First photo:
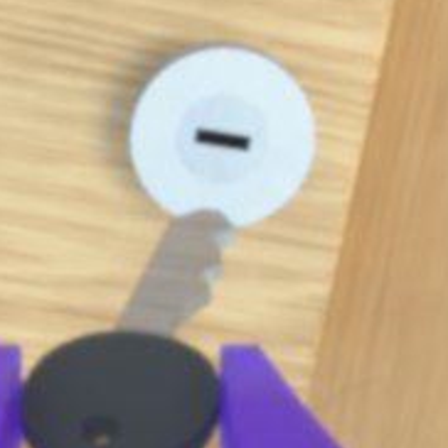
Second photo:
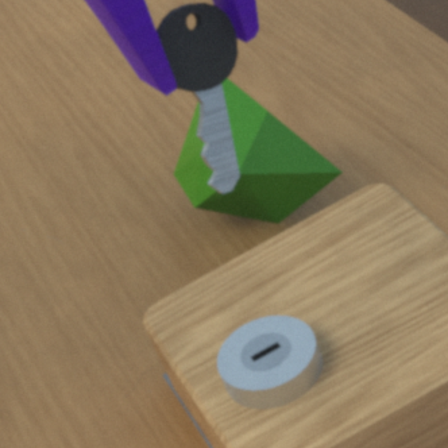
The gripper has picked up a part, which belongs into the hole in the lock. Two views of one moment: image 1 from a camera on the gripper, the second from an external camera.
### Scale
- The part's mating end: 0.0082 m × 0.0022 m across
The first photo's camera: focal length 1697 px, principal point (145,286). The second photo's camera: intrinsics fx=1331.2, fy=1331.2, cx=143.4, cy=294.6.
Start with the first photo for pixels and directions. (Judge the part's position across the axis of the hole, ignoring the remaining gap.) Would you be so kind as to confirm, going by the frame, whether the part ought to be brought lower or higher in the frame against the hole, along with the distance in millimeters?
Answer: Lower, 5 mm
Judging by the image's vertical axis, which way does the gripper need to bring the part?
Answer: Down
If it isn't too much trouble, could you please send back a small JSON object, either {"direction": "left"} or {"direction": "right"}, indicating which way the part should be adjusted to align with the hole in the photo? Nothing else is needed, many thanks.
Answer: {"direction": "right"}
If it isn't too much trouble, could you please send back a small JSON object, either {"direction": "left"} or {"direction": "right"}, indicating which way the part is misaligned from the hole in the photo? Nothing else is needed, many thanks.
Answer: {"direction": "left"}
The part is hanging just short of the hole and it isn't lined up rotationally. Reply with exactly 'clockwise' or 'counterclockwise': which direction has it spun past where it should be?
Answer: counterclockwise
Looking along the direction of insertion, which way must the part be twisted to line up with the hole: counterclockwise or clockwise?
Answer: clockwise
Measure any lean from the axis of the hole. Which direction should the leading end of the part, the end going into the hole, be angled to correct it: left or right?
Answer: left
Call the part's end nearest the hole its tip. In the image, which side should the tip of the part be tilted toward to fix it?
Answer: Left
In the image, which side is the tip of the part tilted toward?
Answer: Right
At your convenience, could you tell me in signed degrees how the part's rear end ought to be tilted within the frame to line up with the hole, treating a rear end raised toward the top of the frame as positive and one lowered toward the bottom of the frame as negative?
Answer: +17°
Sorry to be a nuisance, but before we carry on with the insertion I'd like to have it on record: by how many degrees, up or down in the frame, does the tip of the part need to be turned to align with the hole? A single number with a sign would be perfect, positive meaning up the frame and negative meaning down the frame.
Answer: -17°
